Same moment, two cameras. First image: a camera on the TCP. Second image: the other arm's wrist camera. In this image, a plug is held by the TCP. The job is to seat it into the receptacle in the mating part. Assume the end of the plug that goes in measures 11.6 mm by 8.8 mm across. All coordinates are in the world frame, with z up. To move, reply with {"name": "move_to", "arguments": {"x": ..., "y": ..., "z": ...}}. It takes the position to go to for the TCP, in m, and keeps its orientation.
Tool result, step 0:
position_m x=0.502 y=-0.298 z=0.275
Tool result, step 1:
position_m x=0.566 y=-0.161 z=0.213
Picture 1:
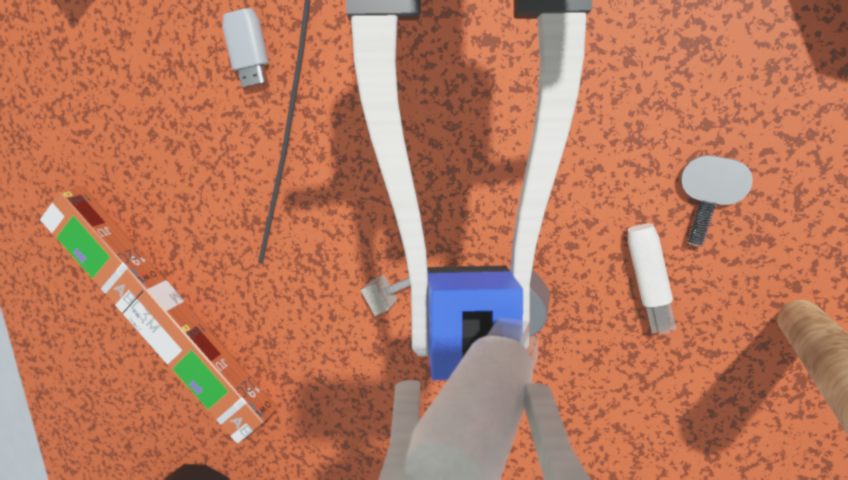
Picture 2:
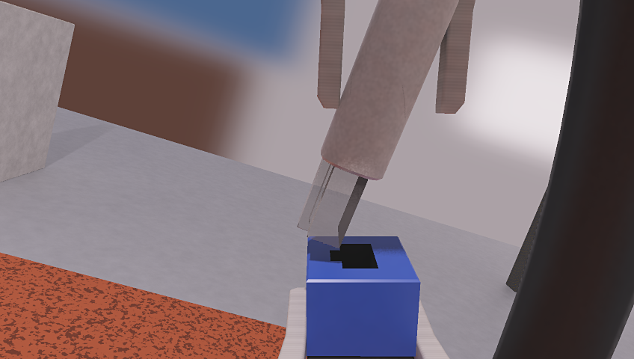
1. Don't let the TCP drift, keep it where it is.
{"name": "move_to", "arguments": {"x": 0.566, "y": -0.161, "z": 0.213}}
